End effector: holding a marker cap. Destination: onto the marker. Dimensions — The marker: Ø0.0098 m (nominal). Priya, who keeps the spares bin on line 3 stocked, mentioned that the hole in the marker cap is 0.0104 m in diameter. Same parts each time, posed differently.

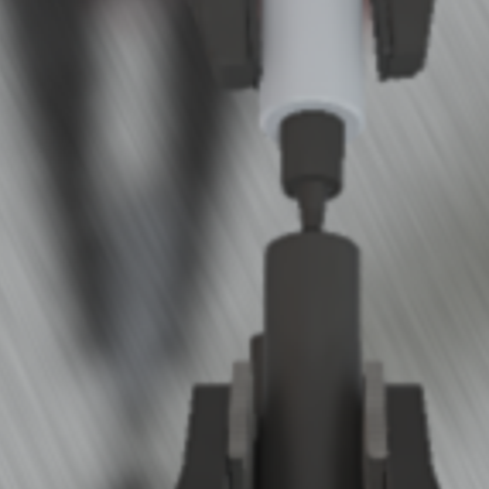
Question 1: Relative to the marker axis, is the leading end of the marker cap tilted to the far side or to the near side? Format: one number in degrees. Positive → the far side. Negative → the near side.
0

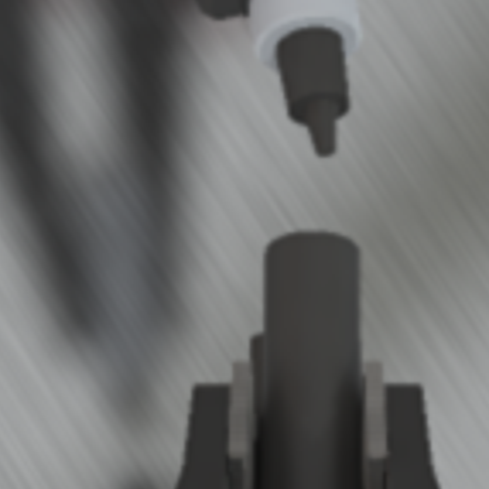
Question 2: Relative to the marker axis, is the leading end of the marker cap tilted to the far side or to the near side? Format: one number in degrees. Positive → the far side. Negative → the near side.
+1

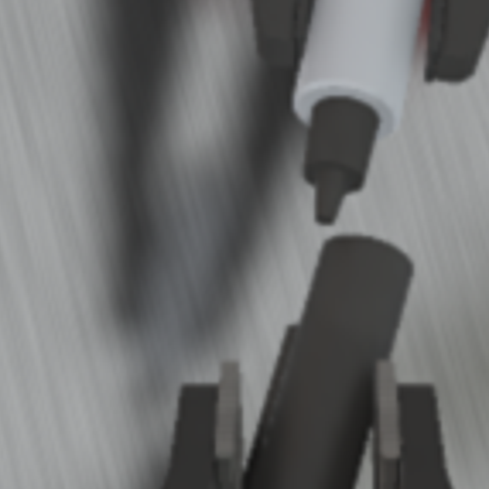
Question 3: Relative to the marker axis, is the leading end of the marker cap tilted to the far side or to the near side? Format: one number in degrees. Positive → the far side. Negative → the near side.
0

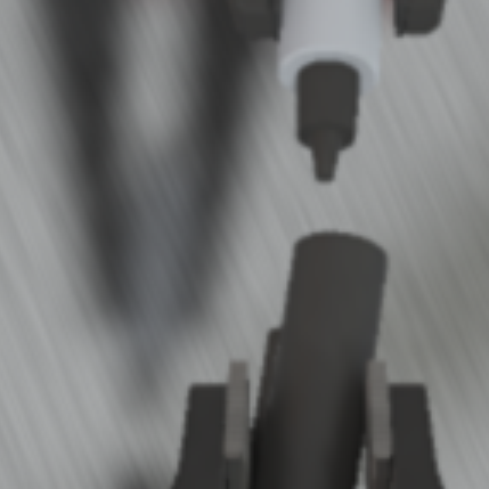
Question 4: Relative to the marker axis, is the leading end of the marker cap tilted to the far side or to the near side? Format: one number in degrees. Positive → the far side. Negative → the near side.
0

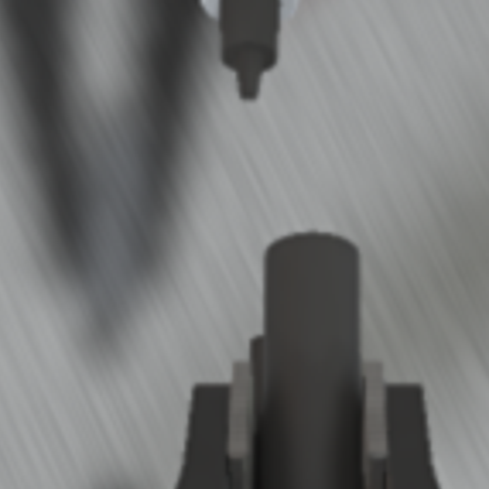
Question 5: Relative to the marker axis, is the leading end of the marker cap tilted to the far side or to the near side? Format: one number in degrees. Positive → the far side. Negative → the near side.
+2

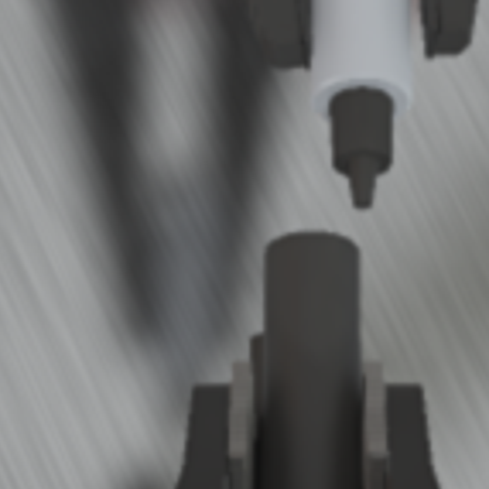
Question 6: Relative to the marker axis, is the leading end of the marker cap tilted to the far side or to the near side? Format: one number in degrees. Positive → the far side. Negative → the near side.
0

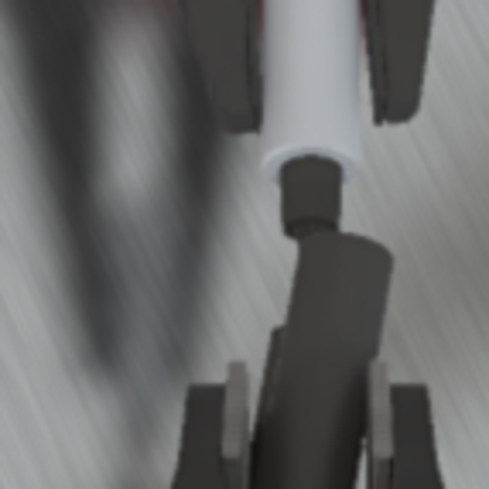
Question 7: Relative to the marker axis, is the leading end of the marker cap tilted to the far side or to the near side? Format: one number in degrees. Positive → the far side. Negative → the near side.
0

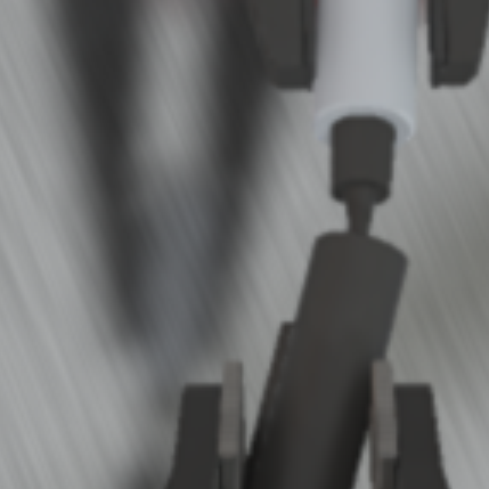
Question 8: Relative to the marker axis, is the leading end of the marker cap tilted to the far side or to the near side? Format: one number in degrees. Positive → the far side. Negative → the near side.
-3
